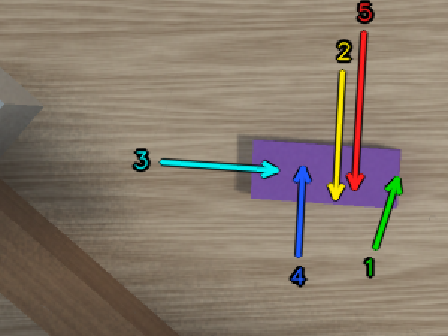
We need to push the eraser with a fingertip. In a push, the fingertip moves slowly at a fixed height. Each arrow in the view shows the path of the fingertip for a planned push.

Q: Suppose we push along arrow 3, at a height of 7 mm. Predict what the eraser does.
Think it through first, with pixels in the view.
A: The push goes from (162, 162) to (275, 170).
In the view, it goes mostly right.
The center of mass is at (327, 173).
The push's line passes through the center of mass.
Pushing right, through the center of mass, slides it with almost no turn.
Answer: It slides along with almost no turn.
